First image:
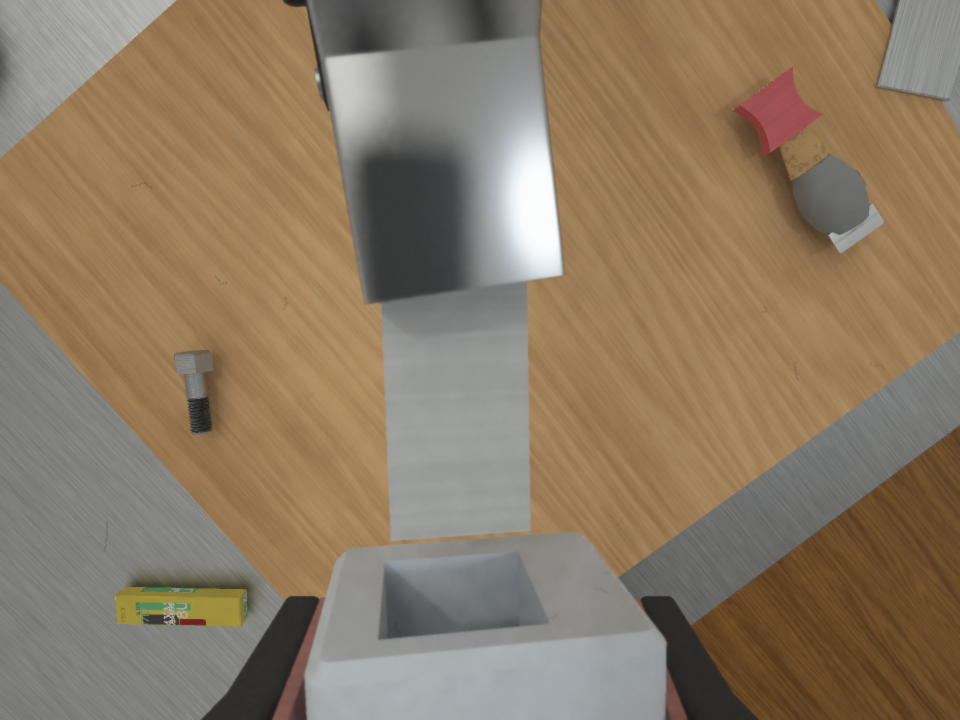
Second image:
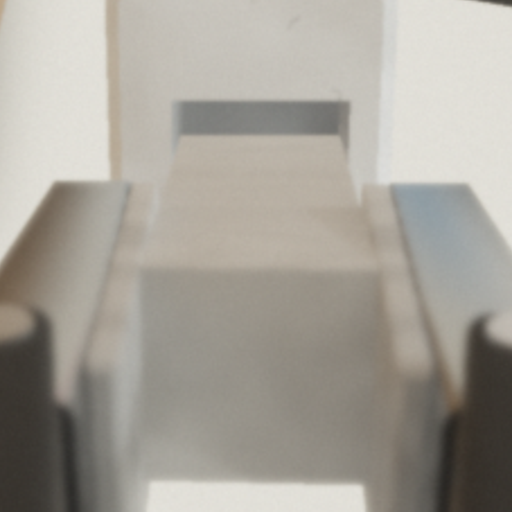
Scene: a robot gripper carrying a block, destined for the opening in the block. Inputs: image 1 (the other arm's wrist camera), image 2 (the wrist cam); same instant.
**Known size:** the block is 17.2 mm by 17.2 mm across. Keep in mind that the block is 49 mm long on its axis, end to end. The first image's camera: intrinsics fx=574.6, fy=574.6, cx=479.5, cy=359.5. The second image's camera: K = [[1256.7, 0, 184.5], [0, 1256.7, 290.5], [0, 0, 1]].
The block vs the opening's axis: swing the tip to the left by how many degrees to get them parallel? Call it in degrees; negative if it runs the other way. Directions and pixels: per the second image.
0
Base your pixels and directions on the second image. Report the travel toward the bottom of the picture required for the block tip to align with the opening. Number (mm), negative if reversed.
0.0
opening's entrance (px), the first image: [458, 589]
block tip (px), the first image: [455, 510]
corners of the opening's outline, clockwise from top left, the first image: [384, 561], [517, 551], [550, 623], [377, 640]
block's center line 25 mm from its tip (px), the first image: [450, 328]
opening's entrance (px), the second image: [259, 187]
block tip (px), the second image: [259, 211]
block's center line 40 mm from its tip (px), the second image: [257, 337]
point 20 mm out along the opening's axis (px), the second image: [258, 232]
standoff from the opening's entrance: 11.3 mm
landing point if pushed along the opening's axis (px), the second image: [259, 187]
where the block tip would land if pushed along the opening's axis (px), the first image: [458, 589]
